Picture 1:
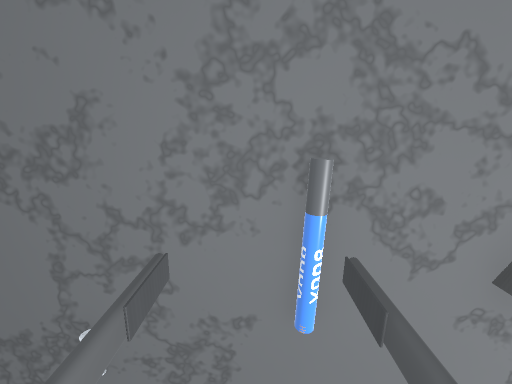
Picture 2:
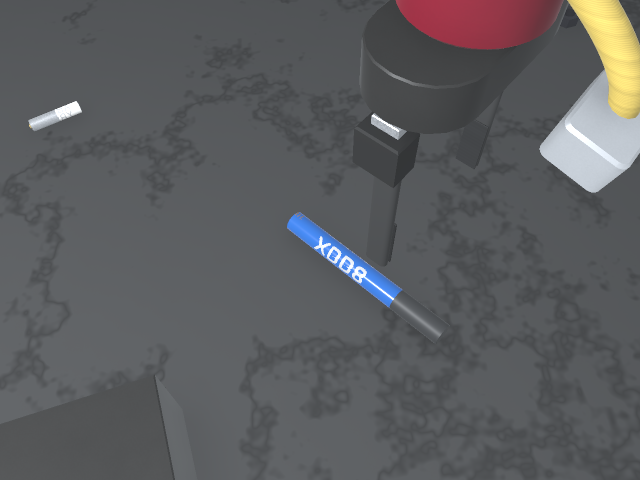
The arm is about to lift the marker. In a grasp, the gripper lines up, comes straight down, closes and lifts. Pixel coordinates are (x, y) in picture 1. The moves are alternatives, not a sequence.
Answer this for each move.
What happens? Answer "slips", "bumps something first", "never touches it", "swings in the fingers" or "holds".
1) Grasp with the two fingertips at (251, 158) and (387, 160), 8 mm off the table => holds
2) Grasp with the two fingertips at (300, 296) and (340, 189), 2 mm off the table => bumps something first
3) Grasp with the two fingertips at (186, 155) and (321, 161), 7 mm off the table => bumps something first
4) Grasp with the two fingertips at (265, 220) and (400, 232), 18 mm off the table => never touches it
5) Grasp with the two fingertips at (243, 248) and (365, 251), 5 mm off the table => holds
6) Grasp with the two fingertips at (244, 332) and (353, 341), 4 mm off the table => never touches it
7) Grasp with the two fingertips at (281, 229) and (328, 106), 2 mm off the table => slips
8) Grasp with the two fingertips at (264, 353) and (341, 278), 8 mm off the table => slips
